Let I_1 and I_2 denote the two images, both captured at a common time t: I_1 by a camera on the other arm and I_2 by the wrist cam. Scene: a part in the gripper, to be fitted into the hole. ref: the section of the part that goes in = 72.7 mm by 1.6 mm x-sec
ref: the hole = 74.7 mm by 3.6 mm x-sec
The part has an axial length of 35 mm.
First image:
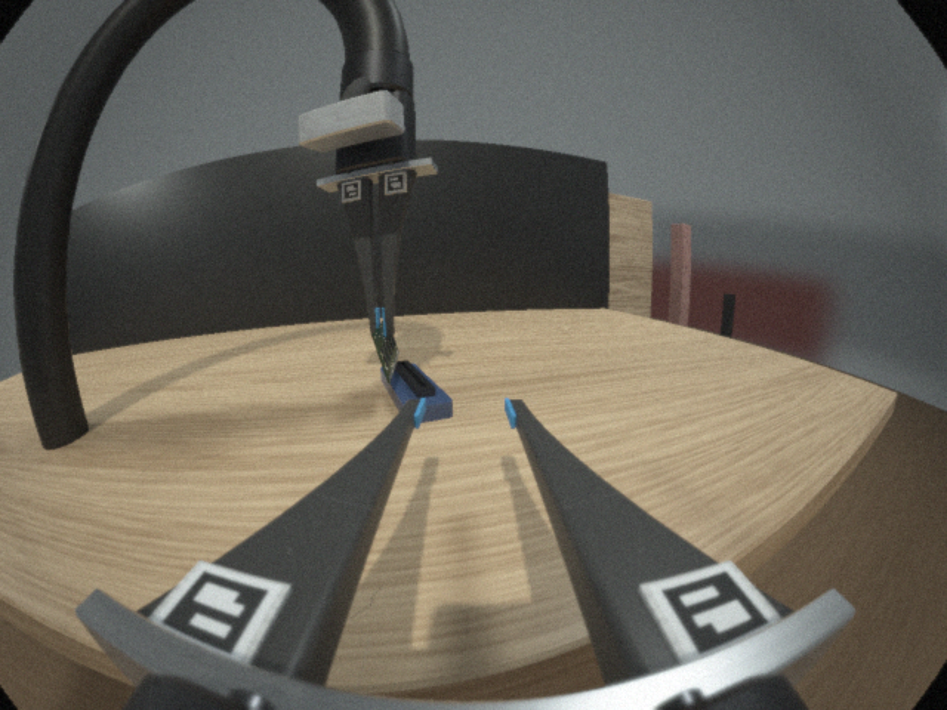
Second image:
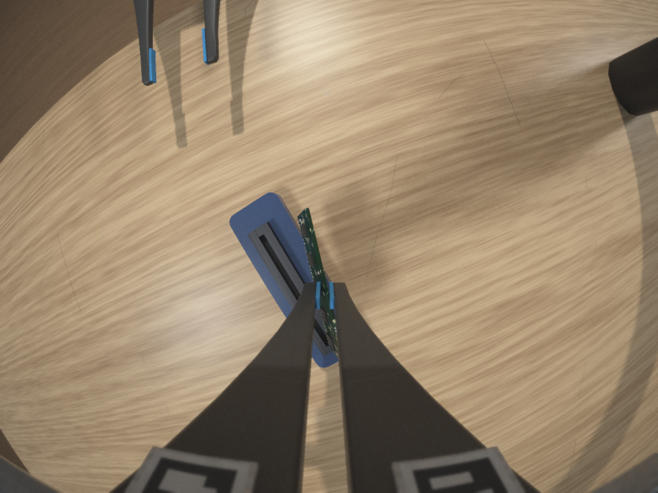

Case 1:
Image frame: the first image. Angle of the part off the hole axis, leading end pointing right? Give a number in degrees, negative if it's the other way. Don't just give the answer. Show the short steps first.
Leading end at [394, 366]
30 mm back along its center line: [382, 330]
If it were straight, that would be at [391, 328]
The difference has a component of 9.7 px left
At about 1.31 px/mm, that's 9.7 / 1.31 = 7.4 mm
Its tail end leans asin(7.4 / 30) = 14° that way, so its leading end points right
Final answer: 14
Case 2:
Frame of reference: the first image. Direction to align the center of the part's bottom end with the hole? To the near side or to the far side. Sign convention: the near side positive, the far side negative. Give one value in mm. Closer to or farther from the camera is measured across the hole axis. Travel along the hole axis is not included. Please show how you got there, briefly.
The first image: leading end at [394, 366], hole at [411, 372]
The second image: leading end at [314, 282], hole at [295, 292]
Let g be the gap along the axis, d the offset away from the first image's camera, and s the offset to the right in the first image
s ≈ -13.3 mm
In the first image it looks 5.8 mm out along the axis: 0.96 g + 0.28 d + 0.01 s = 5.8
In the second image it looks 6.6 mm across the axis (right is positive): 0.73 d - 0.68 s = 6.6
Solving: g = 7.2 mm, d = -3.3 mm
Final answer: -3.3
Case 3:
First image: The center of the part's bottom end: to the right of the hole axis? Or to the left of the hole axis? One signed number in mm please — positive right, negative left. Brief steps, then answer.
Leading end at [394, 366], hole at [411, 372]
Gap along the axis ≈ 7.1 mm
Pushed straight in, it lands at [395, 375]
Its miss has a component of 16.7 px left
Scale that way ≈ 1.26 px/mm
Offset = 16.7 / 1.26 = 13.3 mm
Final answer: -13.3
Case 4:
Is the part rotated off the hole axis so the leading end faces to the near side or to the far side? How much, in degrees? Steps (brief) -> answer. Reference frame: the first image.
If it were straight, the part would be seen about 75° from end-on
It's seen about 74° from end-on
Its tail end leans 75 - 74 = 1° to the near side, so its leading end points to the far side
Final answer: 1 degree to the far side
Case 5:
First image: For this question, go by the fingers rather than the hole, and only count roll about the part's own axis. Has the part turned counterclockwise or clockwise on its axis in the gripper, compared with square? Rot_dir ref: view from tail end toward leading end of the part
counterclockwise
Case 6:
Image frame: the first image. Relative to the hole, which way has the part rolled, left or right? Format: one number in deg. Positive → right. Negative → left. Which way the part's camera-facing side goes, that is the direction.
-17
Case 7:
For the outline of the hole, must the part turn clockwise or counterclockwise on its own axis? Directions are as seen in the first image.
counterclockwise
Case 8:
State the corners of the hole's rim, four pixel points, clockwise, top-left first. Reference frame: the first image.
[399, 362], [403, 361], [427, 386], [422, 387]
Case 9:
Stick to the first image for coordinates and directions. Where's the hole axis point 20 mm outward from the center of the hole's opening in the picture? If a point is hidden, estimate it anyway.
[410, 348]
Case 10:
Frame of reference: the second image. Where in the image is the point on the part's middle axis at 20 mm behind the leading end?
[321, 287]
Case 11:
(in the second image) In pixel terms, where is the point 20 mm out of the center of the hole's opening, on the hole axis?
[290, 302]
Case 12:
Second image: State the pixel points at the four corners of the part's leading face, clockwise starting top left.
[297, 219], [300, 218], [331, 342], [328, 343]
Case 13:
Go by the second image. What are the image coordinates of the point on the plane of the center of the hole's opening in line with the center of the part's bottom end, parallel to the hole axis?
[315, 279]
